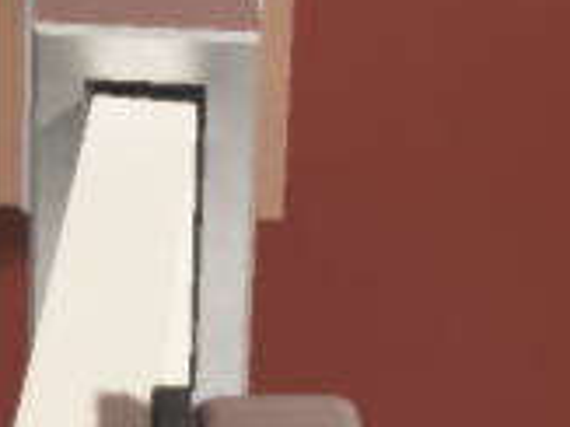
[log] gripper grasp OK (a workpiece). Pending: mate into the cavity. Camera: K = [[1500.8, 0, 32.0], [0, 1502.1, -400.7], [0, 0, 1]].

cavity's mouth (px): [141, 238]
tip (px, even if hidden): [143, 242]
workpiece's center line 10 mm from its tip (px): [123, 373]
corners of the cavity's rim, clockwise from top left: [84, 78], [207, 83], [195, 391], [78, 384]
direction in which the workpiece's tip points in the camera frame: [0.16, -0.20, 0.97]
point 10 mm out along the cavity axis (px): [140, 369]
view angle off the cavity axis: 35°
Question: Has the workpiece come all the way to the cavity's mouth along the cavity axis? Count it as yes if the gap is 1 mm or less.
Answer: yes
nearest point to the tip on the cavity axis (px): [141, 242]
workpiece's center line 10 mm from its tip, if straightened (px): [143, 375]
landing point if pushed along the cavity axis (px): [143, 238]
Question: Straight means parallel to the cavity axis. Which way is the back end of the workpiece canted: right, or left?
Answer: It's canted left.
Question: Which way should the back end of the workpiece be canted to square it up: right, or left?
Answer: It should be canted right.
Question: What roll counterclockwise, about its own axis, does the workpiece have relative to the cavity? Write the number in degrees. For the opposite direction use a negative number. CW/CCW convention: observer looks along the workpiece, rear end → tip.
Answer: 1
